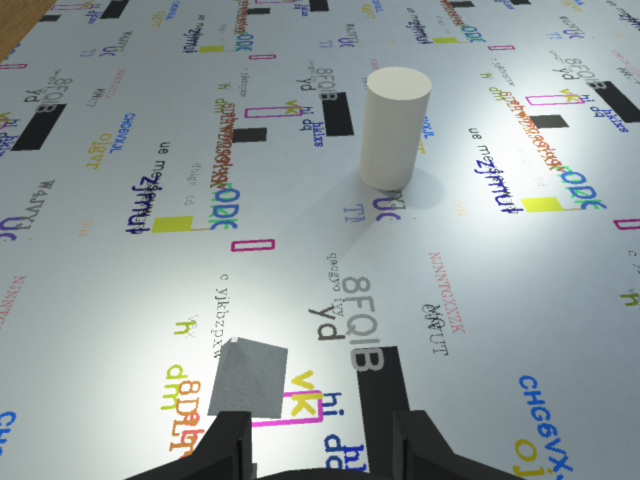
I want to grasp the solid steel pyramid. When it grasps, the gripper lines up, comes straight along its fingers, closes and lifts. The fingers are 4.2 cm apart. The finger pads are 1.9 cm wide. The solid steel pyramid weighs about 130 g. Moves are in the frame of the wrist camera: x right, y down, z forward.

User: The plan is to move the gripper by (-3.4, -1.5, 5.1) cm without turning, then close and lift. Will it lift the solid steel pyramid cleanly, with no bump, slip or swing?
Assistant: Yes.

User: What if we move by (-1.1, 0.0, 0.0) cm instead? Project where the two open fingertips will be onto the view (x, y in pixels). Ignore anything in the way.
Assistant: (216, 441) and (356, 440)

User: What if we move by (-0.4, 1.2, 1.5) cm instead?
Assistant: (249, 453) and (373, 453)

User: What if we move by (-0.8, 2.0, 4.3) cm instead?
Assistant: (251, 437) and (354, 437)

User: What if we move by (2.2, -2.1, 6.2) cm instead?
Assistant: (324, 325) and (417, 325)

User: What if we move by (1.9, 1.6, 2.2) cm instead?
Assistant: (315, 456) and (434, 456)
